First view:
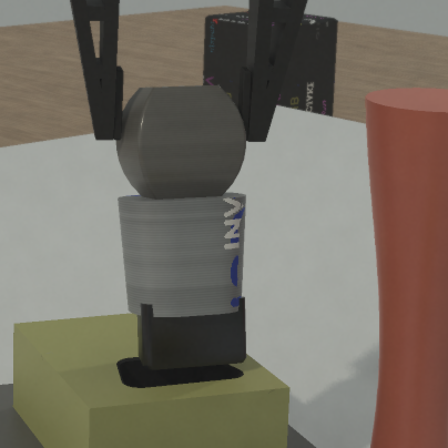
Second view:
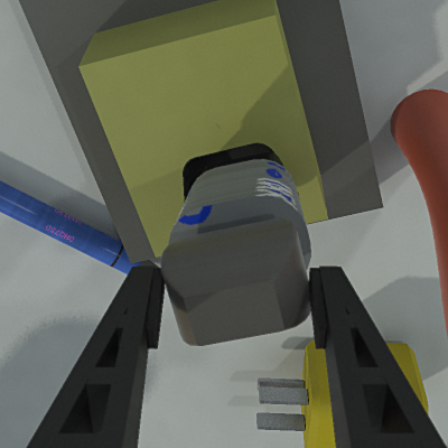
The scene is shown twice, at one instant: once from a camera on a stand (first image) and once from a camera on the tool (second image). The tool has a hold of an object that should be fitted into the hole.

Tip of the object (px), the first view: (186, 361)
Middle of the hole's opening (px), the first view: (173, 368)
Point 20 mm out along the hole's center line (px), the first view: (176, 290)
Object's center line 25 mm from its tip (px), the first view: (183, 259)
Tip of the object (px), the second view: (245, 183)
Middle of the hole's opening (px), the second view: (234, 181)
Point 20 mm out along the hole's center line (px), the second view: (233, 223)
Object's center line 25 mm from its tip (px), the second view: (242, 221)
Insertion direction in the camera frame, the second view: [0.01, -0.50, 0.87]
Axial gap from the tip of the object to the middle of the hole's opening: 1.7 mm
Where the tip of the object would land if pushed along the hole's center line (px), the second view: (245, 179)
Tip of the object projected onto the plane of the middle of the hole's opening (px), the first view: (185, 367)
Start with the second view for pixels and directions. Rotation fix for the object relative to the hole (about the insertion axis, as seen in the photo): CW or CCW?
CCW
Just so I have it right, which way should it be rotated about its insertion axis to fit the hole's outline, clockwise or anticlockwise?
Anticlockwise
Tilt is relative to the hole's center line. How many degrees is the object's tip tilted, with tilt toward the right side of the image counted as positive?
2°
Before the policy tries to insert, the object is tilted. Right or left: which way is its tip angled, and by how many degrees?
Right, 2 degrees
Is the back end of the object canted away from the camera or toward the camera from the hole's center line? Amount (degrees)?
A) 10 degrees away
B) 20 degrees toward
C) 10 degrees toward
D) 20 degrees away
C
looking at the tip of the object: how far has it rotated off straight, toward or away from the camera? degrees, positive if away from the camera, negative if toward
+10°
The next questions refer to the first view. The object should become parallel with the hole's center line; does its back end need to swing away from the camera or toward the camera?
Toward
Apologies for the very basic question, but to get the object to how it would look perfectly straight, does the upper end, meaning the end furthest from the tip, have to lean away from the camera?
No
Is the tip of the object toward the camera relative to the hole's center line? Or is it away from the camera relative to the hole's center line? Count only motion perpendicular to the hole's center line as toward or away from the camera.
Away
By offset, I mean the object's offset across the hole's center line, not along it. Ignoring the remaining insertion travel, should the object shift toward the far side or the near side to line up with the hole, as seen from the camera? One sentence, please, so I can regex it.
It should shift toward the near side.
